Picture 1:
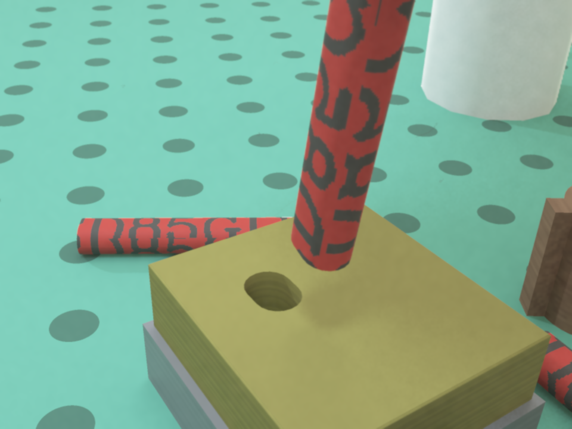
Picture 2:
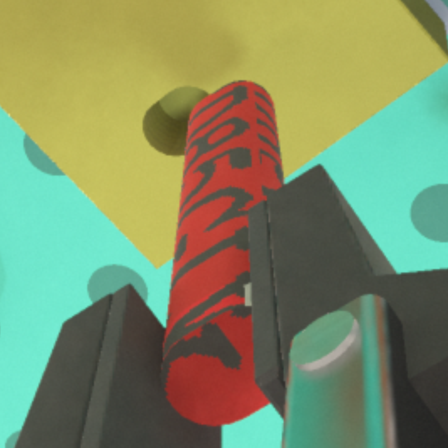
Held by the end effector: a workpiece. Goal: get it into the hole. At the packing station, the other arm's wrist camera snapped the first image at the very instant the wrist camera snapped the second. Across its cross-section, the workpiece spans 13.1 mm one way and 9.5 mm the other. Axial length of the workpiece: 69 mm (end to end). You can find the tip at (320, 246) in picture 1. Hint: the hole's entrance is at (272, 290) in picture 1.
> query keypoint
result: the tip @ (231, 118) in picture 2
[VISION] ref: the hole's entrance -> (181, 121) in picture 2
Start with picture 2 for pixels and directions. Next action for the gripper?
Swing the workpiece's tail end 5° to the left and 8° further from the camera, pivoting on its tip. Twist it 7° anticlockwise, as seen from its tail end. Shift the workpiece 7.2 mm to the left and 13.1 mm further from the camera. Then slide it straight in.
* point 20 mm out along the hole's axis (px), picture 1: (274, 211)
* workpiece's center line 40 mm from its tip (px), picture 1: (362, 46)
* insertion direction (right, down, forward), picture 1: [-0.03, 0.85, 0.53]
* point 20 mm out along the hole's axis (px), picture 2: (159, 176)
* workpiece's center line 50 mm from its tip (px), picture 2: (233, 270)
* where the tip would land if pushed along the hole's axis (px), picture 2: (246, 67)
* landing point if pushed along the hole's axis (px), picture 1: (315, 329)
